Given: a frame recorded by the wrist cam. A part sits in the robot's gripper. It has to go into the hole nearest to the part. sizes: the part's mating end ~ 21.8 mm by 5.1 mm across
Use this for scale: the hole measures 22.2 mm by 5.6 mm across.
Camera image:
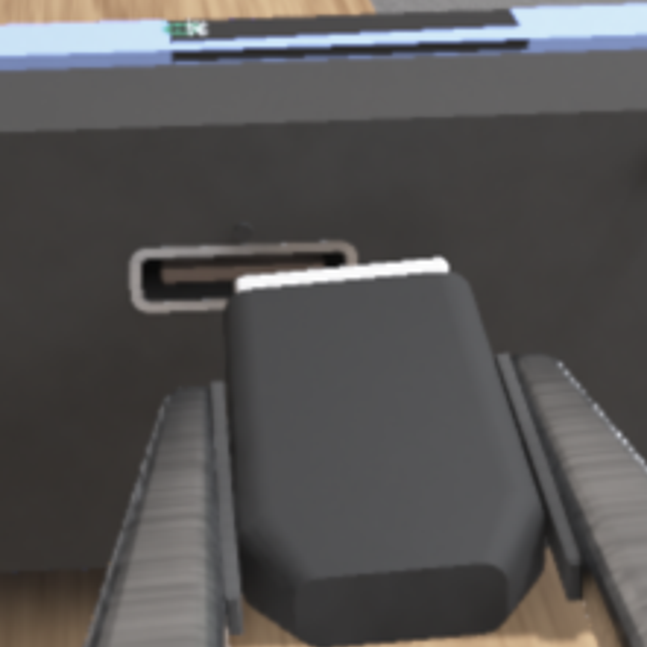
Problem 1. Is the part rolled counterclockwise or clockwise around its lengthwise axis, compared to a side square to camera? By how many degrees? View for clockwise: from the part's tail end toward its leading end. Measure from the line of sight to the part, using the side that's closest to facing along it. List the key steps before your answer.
Across its leading end, its midline runs from x=236, y=298 to x=446, y=278
Square to the camera, that would run from x=237, y=307 to x=445, y=269
So it's rolled about 6° clockwise
So: clockwise, 6°

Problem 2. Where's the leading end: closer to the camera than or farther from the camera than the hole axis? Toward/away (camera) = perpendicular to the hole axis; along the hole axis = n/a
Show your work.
Leading end at x=341, y=288, hole at x=243, y=276
Gap along the axis ≈ 7.2 mm
Pushed straight in, it lands at x=334, y=254
Its miss has a component of 8.9 px closer to the camera
Scale that way ≈ 8.09 px/mm
Offset = 8.9 / 8.09 = 1.1 mm
So: closer

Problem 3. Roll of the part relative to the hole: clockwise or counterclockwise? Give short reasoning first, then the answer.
Across its leading end, its midline runs from x=236, y=298 to x=446, y=278
Matched to the hole, that would run from x=236, y=292 to x=446, y=285
So it's rolled about 4° counterclockwise
So: counterclockwise

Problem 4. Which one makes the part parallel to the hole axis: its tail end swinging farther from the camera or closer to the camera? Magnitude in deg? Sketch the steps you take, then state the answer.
Leading end at x=341, y=288
30 mm back along its center line: x=375, y=470
If it were straight, that would be at x=378, y=467
The difference has a component of 2.3 px farther from the camera
At about 9.46 px/mm, that's 2.3 / 9.46 = 0.2 mm
Its tail end leans asin(0.2 / 30) = 0° that way
So: 0°

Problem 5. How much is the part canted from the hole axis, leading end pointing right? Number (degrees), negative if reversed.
1

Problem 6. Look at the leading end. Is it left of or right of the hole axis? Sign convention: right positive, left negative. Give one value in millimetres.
10.0

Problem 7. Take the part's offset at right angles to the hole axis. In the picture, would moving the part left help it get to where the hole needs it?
Yes

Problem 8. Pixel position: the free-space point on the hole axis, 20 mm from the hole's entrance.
x=254, y=382

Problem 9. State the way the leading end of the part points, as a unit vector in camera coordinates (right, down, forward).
[-0.03, -0.39, 0.92]

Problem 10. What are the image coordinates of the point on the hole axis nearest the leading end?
x=247, y=312
